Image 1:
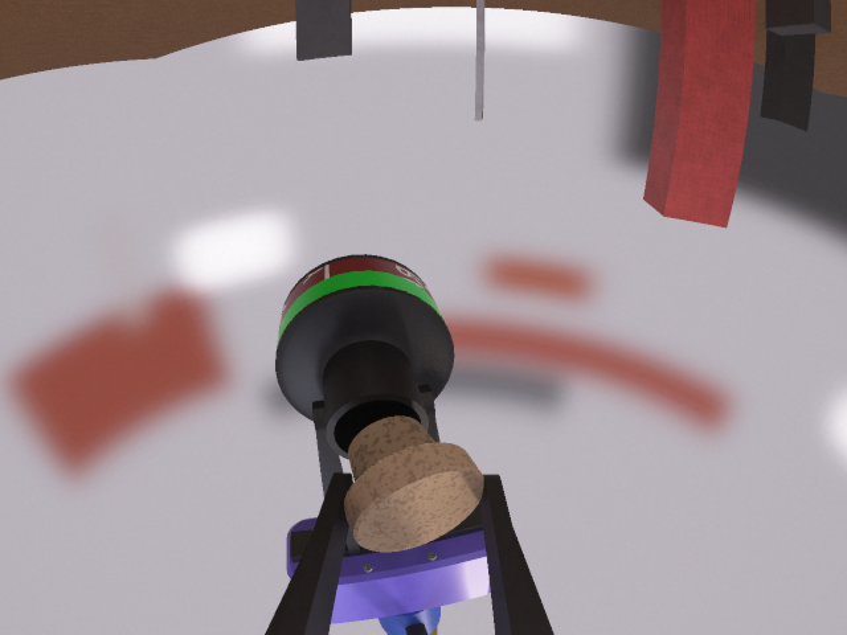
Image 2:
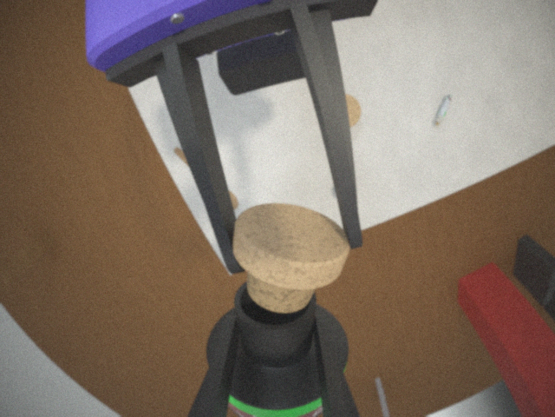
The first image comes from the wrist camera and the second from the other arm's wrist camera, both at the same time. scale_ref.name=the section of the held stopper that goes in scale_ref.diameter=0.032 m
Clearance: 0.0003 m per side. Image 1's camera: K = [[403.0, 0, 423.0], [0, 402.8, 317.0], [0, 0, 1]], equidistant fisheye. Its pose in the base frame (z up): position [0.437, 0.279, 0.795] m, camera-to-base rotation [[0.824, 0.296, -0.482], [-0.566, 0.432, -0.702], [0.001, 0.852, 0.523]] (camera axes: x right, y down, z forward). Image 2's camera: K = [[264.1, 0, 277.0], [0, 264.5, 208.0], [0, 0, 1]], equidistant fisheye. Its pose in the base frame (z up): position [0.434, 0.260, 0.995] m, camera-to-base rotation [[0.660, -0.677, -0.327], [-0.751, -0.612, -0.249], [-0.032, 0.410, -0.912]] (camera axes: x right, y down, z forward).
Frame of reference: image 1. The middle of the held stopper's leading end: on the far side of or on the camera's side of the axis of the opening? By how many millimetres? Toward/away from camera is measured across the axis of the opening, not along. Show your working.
Image 1: leading end at [386, 445], opening at [378, 431]
Image 2: leading end at [279, 288], opening at [275, 298]
Let g be the gap along the axis, d the offset away from image 1's camera, and s the offset to the right in image 1
s ≈ 2.1 mm
In image 1 it looks 5.4 mm out along the axis: 0.75 g + 0.66 d - 0.01 s = 5.4
In image 2 it looks 4.3 mm out along the axis: 0.71 g - 0.7 d = 4.3
Solving: g = 6.7 mm, d = 0.6 mm
Final answer: 0.6 mm to the far side
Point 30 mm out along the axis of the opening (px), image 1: [391, 499]
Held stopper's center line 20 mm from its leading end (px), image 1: [408, 488]
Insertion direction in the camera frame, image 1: [-0.22, -0.53, 0.82]
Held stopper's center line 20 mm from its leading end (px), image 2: [288, 252]
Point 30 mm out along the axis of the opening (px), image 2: [272, 244]
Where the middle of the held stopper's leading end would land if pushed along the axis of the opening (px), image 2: [279, 299]
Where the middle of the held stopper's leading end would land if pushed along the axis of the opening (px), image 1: [383, 431]
